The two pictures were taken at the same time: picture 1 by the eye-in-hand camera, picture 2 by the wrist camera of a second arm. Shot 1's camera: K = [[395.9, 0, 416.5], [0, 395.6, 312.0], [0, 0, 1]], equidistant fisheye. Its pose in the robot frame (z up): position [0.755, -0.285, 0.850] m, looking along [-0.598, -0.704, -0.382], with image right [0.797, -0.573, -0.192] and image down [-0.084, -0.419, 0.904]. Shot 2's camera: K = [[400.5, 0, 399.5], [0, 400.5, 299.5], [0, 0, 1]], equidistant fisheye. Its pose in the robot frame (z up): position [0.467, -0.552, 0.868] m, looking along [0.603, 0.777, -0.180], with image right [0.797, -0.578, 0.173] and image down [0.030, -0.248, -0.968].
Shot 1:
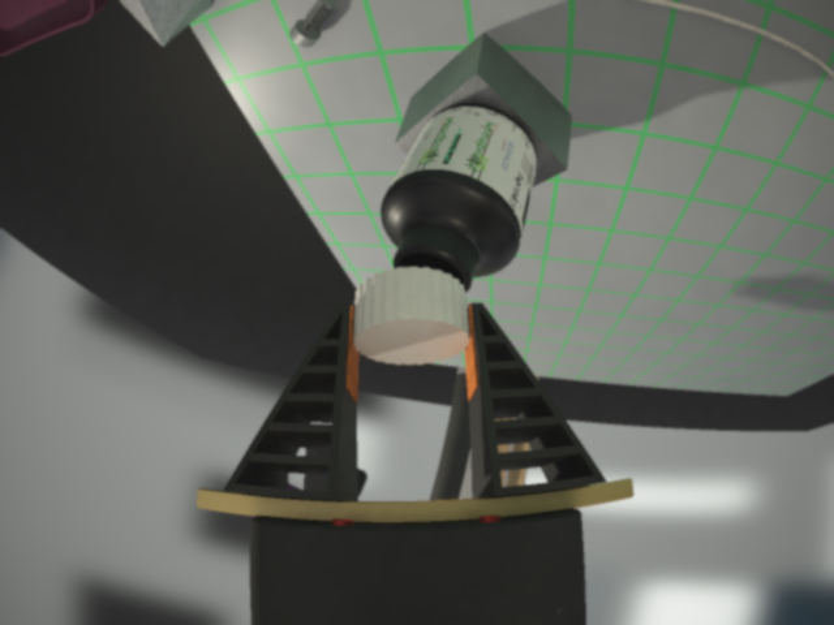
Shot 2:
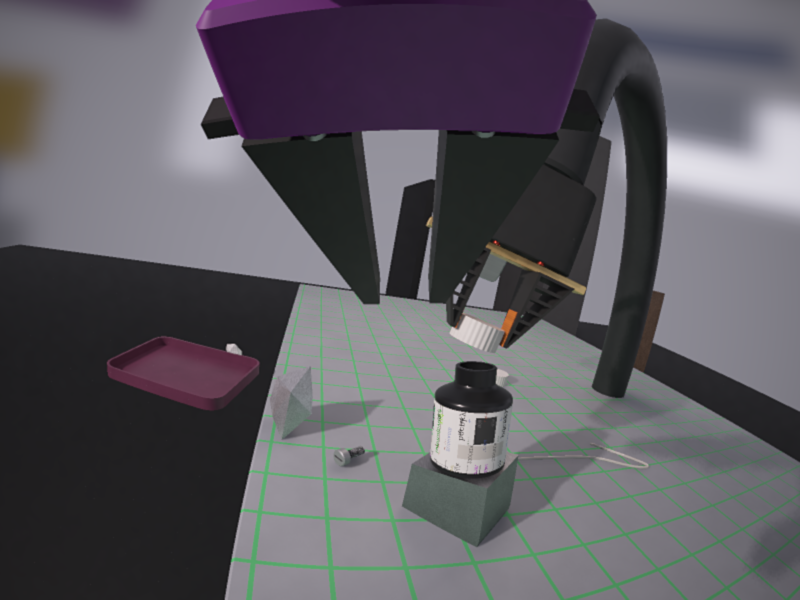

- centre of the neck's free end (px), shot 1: (431, 275)
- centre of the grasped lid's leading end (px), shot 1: (410, 297)
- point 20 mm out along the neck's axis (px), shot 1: (412, 322)
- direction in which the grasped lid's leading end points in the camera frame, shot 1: [-0.03, -0.89, 0.46]
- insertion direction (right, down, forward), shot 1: [0.32, -0.83, 0.46]
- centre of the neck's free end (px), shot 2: (476, 365)
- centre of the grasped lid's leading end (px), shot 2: (472, 342)
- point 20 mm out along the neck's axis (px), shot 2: (478, 337)
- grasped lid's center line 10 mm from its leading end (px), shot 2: (478, 329)
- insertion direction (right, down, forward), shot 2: [-0.04, 1.00, 0.09]
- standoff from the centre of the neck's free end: 15.1 mm
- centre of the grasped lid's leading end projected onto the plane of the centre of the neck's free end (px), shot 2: (471, 363)
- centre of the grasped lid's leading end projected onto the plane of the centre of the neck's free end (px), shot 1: (425, 262)
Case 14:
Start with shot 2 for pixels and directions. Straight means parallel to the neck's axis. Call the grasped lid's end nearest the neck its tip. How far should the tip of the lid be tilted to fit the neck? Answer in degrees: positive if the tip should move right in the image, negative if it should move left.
+20°
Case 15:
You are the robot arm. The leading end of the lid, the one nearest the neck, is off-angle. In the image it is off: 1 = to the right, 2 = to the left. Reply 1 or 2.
2
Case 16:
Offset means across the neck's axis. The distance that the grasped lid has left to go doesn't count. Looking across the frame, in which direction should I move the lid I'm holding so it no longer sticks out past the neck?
To the right.
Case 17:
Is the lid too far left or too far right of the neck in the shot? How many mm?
Left, 4.0 mm
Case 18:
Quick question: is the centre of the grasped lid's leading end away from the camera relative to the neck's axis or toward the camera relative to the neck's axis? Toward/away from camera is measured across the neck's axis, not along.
away
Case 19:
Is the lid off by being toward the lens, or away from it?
Away from the lens, 6.1 mm.
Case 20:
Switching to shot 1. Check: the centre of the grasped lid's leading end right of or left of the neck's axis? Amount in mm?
left, 3.7 mm
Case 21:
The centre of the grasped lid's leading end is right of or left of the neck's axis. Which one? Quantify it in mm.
left, 3.7 mm
